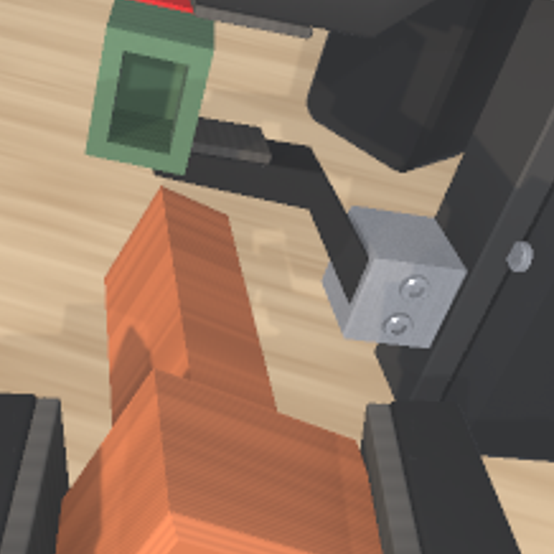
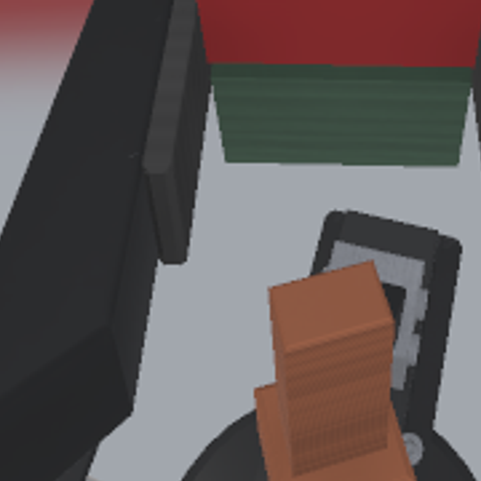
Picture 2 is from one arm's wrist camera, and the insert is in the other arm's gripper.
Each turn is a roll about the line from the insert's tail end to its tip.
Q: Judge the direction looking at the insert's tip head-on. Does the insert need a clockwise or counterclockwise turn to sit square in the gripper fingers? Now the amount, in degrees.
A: 30° clockwise

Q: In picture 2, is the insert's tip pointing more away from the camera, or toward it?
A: Toward
